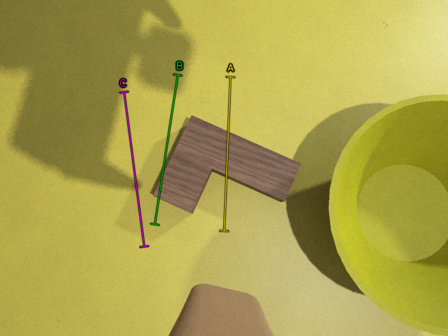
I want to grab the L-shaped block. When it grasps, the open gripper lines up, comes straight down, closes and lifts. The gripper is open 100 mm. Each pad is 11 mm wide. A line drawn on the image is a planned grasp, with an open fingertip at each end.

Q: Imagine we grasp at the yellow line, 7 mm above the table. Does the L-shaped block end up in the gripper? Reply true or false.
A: true
